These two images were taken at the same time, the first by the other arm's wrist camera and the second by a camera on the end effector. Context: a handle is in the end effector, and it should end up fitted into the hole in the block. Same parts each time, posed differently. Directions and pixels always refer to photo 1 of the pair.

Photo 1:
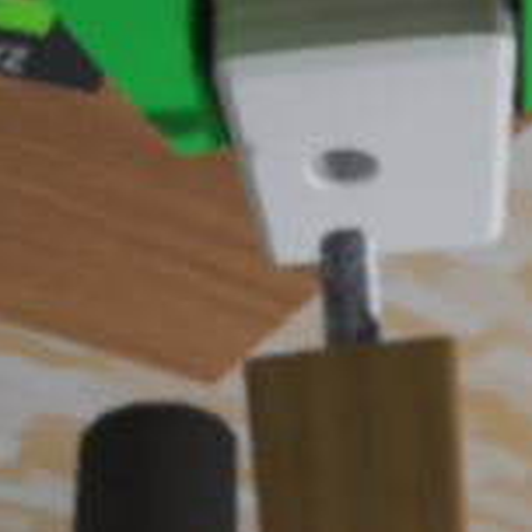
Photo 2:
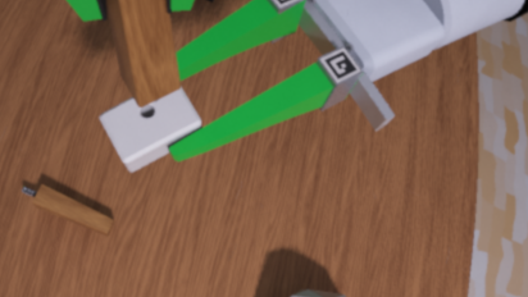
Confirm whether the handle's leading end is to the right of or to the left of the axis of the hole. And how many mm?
right, 0.2 mm
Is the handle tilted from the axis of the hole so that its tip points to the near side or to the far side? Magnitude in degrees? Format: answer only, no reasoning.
far side, 2°
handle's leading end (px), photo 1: [346, 240]
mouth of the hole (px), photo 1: [341, 169]
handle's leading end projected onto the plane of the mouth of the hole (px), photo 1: [342, 146]

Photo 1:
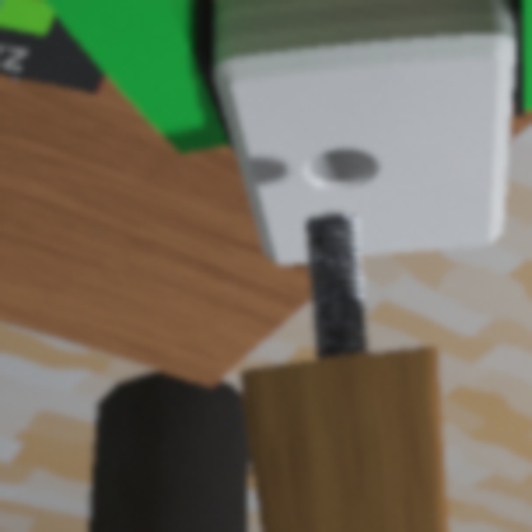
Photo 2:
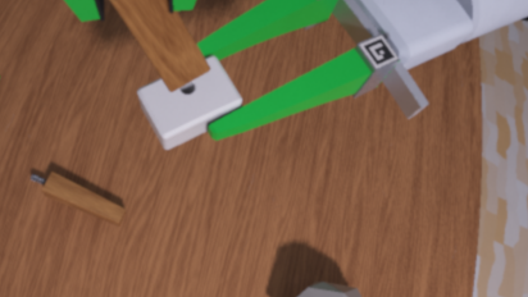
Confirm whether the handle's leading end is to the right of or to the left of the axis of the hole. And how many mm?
left, 1.4 mm
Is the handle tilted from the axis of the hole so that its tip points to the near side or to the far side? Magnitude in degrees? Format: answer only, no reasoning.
near side, 13°
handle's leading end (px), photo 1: [331, 219]
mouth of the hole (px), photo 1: [341, 169]
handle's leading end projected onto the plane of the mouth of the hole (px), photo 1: [328, 165]

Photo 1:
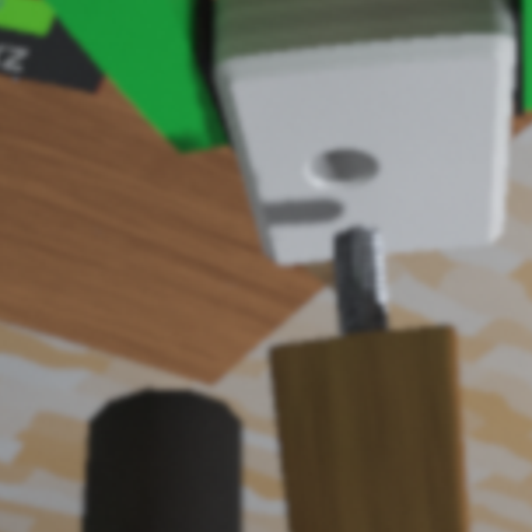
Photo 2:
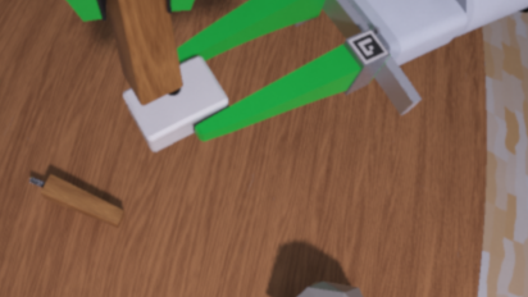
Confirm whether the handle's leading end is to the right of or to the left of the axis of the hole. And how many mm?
right, 1.3 mm
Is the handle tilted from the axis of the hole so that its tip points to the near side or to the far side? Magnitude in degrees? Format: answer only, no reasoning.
0°
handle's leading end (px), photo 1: [356, 236]
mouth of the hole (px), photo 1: [341, 169]
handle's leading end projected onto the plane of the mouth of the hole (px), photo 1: [354, 209]

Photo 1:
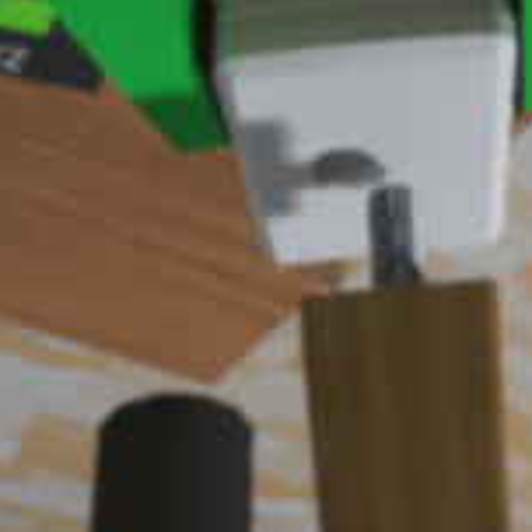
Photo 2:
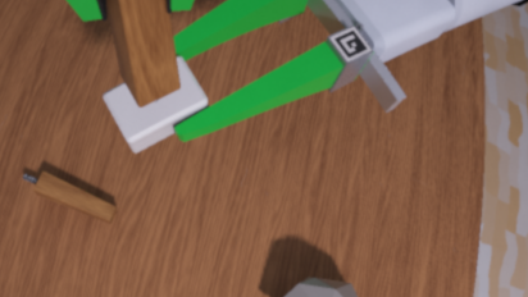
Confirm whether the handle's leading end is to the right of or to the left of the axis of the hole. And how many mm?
right, 5.5 mm
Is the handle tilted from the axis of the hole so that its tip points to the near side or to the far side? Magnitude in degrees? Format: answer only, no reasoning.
far side, 3°
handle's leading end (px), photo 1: [393, 196]
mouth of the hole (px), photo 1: [341, 169]
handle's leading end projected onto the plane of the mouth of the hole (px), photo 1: [391, 172]

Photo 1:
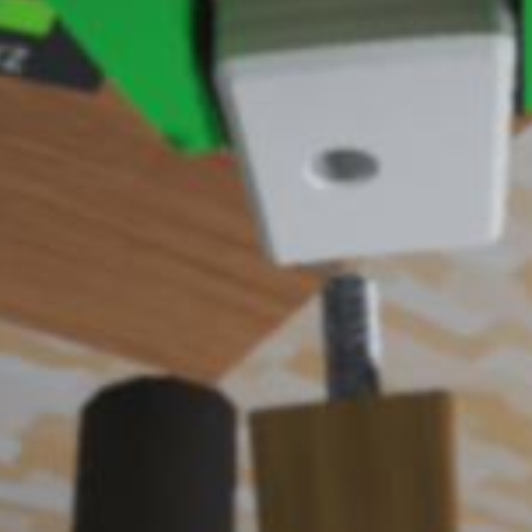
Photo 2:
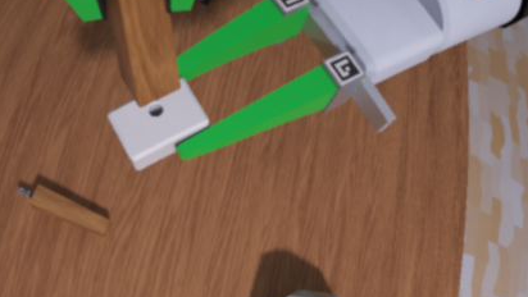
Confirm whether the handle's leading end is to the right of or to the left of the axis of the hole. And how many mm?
0.0 mm
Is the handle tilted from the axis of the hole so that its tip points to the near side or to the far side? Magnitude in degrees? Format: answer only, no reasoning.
0°
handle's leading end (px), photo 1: [347, 283]
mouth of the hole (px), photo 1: [341, 169]
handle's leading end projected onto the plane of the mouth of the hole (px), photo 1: [341, 169]

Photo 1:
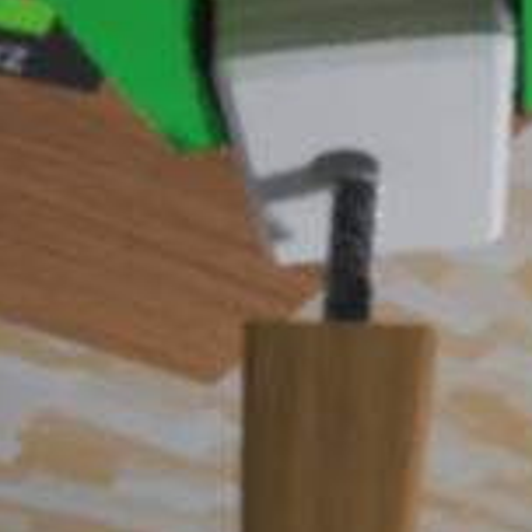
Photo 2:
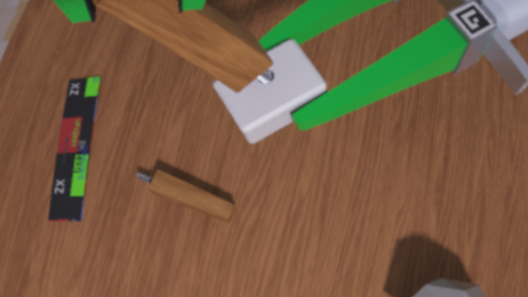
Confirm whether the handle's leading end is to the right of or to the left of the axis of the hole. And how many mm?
right, 1.8 mm
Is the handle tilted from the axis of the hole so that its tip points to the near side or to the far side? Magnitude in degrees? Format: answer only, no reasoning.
near side, 19°
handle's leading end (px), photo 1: [358, 179]
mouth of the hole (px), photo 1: [341, 169]
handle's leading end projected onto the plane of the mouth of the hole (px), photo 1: [358, 171]
